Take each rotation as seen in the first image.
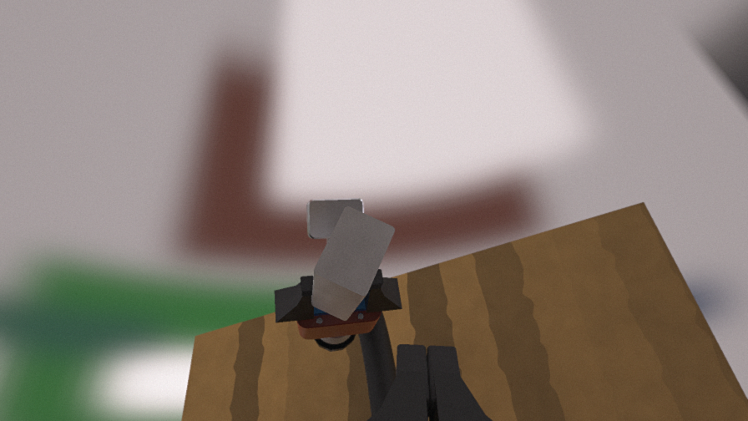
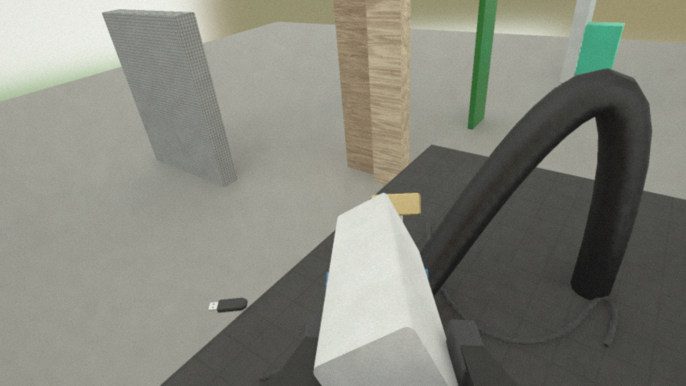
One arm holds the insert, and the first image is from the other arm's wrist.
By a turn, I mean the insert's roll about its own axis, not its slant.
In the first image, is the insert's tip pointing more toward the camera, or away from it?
Toward
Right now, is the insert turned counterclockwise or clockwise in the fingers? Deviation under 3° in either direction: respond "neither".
Clockwise
